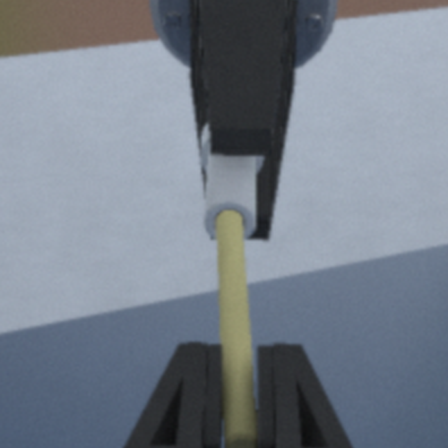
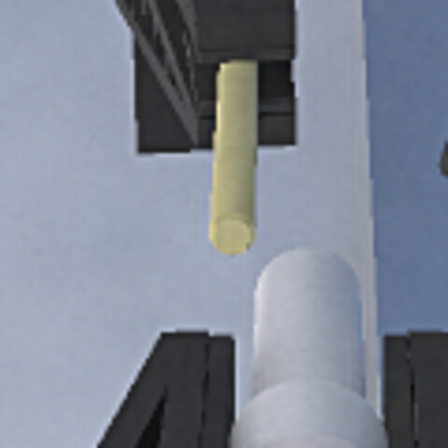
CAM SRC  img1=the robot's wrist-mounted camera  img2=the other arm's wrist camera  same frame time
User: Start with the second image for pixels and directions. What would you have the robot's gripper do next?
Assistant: Tilt the grasped part's back end 3° towards the camera, pivoting on its leading end. Shift the grasped part 0.70 cm right. Then push it straight in.
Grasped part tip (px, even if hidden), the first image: (229, 219)
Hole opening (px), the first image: (229, 223)
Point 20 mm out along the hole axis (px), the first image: (228, 289)
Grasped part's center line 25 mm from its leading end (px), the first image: (233, 307)
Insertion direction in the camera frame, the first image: [0.01, -0.43, 0.90]
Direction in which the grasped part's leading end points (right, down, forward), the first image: [-0.03, -0.42, 0.91]
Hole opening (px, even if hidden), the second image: (308, 291)
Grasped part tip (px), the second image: (232, 235)
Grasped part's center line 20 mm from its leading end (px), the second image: (235, 151)
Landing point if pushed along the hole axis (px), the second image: (228, 291)
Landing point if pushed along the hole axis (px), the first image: (230, 188)
